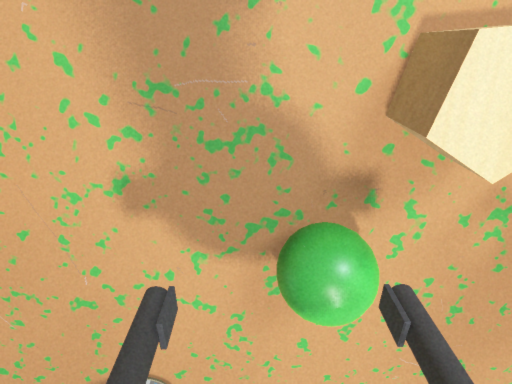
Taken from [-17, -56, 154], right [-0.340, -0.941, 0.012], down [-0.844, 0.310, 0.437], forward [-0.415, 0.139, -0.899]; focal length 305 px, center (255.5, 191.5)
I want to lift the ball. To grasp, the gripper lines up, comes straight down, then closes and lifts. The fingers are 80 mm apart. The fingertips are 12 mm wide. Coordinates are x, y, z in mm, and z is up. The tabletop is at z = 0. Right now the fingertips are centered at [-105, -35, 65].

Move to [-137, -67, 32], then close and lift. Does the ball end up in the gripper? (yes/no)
yes

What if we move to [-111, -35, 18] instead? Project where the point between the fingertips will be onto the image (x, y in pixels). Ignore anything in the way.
[275, 240]

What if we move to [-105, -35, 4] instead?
[270, 217]

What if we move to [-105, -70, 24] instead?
[339, 216]

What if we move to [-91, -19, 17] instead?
[234, 217]
